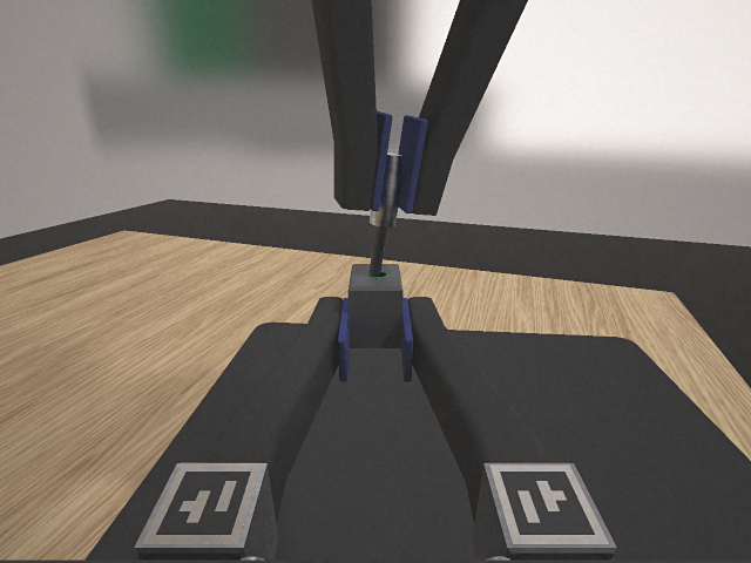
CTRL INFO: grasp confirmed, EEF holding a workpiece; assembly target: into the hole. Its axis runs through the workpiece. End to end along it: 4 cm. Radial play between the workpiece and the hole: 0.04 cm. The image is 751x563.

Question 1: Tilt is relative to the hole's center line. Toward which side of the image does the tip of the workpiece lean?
Left
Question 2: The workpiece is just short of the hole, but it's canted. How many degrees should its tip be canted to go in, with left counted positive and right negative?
-8.1°
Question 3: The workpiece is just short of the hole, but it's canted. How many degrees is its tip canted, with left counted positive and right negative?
+8.1°
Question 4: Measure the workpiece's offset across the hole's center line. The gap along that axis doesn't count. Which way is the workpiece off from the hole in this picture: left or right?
left
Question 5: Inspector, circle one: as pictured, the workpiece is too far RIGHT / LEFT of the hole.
Left
